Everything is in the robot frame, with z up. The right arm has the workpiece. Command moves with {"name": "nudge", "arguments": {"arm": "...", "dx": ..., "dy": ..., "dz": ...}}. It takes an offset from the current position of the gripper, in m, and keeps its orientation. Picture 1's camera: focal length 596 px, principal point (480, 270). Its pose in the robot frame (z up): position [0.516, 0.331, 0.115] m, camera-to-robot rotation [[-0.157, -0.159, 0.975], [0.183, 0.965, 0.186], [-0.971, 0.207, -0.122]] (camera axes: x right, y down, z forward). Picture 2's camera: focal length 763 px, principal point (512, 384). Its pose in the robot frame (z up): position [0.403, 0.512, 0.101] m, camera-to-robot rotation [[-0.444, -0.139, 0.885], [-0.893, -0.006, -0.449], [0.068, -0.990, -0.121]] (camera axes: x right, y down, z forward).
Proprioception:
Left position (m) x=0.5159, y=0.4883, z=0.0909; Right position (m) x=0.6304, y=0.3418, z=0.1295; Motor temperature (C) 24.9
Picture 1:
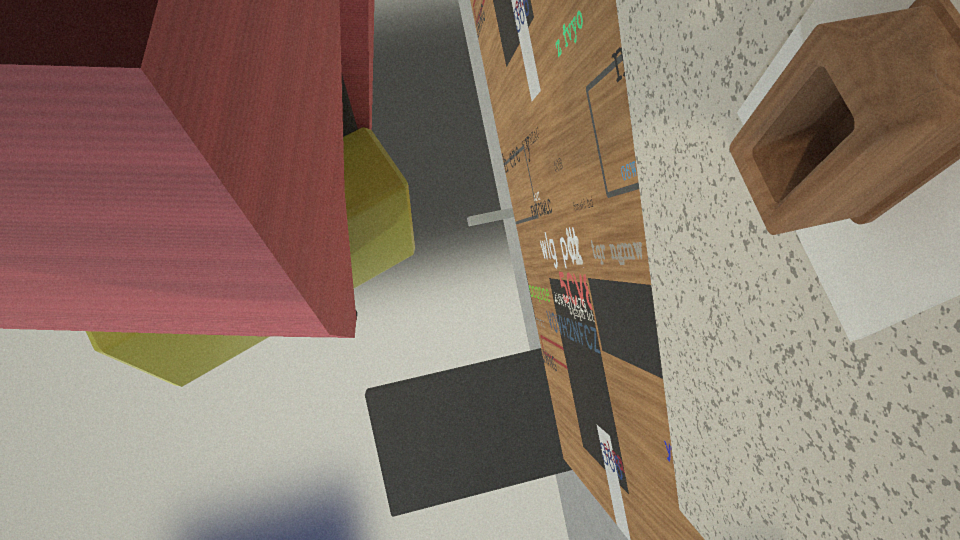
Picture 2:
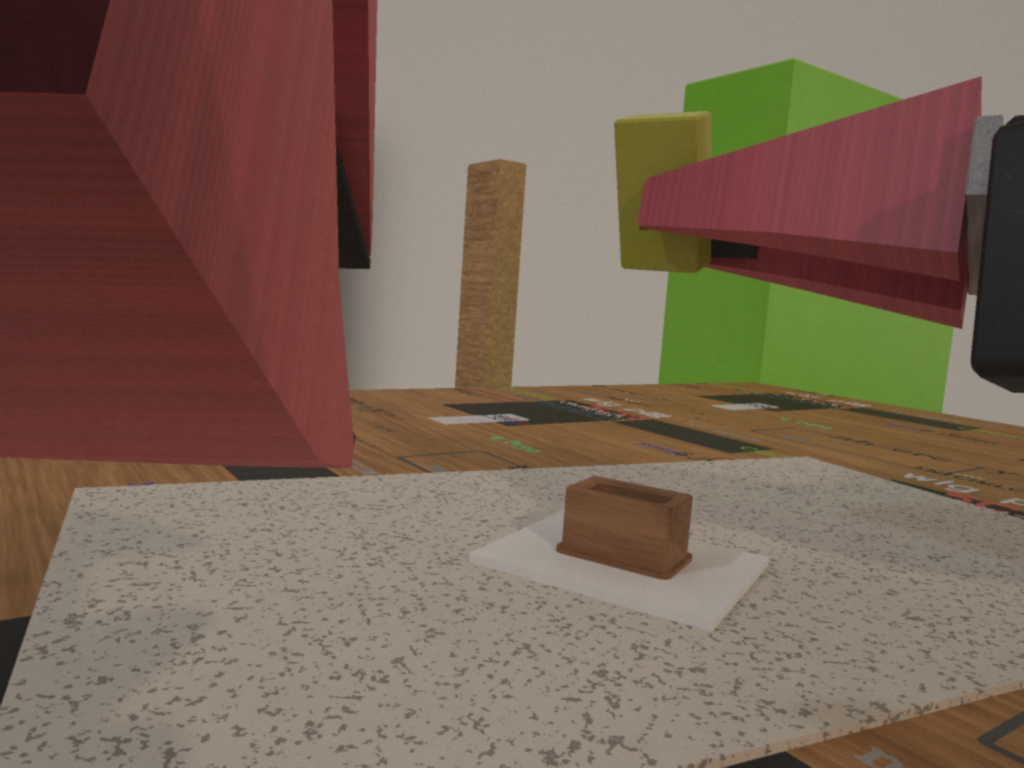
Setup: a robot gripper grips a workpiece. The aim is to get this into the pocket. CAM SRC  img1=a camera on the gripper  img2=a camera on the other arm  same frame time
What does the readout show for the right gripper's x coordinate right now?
0.6304 m
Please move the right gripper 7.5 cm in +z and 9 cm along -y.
{"name": "nudge", "arguments": {"arm": "right", "dx": 0.0000, "dy": -0.0900, "dz": 0.0750}}
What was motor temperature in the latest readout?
24.9 C
